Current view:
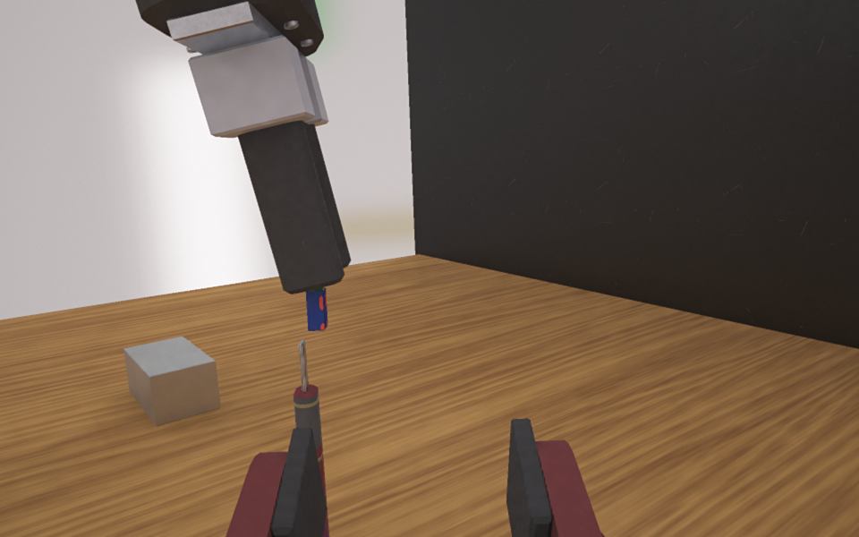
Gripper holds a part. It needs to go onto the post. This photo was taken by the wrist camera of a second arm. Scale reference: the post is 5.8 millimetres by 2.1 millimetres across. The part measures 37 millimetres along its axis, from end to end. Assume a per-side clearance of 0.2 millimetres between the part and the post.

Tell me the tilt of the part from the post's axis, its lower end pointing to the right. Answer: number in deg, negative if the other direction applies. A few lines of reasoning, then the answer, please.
Lower end at (318, 328)
10 mm back along its center line: (316, 303)
If it were straight, that would be at (316, 304)
The difference has a component of 0.5 px to the right
At about 2.57 px/mm, that's 0.5 / 2.57 = 0.2 mm
Its top leans asin(0.2 / 10) = 1° that way, so its lower end points to the left
Answer: -1
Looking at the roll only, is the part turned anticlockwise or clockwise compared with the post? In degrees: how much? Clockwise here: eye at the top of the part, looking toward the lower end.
Clockwise, 1°
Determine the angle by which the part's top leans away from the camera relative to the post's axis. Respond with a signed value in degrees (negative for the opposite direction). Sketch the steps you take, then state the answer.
If it were straight, the part would be seen about 74° from end-on
It's seen about 80° from end-on
Its top leans 80 - 74 = 6° further from the camera, so its lower end points nearer to the camera
Answer: +6
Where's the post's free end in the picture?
(301, 341)
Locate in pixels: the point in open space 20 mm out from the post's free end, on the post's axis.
(297, 292)
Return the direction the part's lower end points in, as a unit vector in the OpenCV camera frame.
[0.04, 1.00, 0.09]
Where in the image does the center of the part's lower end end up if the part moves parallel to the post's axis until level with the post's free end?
(319, 340)
